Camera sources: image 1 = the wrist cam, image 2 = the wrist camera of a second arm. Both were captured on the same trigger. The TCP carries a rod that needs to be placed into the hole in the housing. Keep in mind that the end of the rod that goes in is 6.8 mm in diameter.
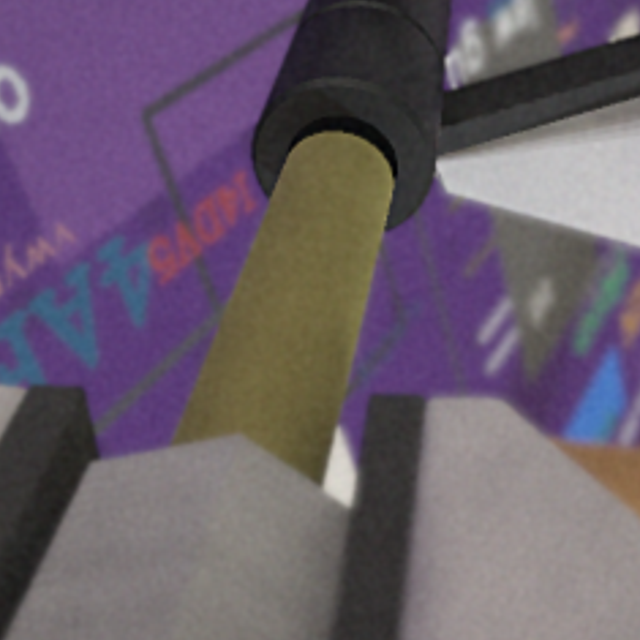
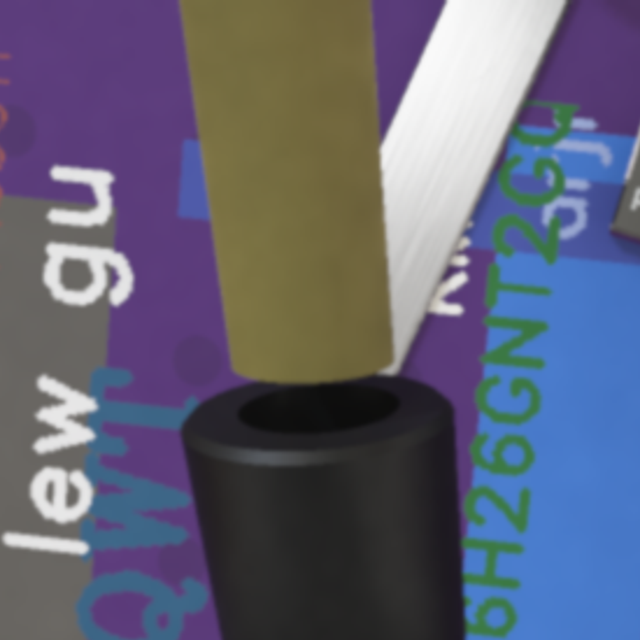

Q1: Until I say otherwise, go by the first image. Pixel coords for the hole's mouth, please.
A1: [342, 164]
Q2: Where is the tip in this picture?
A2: [338, 180]
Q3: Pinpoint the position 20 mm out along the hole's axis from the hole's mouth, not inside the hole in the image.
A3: [291, 370]
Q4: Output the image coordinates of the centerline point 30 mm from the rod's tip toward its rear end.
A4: [214, 570]
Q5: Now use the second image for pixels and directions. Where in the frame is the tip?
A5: [314, 362]
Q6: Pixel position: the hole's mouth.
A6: [320, 406]
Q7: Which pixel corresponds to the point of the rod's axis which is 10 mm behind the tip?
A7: [287, 104]
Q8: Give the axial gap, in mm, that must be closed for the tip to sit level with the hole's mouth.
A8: 2.0 mm
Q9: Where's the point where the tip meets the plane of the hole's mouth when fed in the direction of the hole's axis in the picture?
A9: [320, 407]
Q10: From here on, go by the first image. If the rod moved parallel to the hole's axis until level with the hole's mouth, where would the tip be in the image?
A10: [342, 164]
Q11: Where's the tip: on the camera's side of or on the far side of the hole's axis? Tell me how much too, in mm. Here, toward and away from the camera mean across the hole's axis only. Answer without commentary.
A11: 0.0 mm
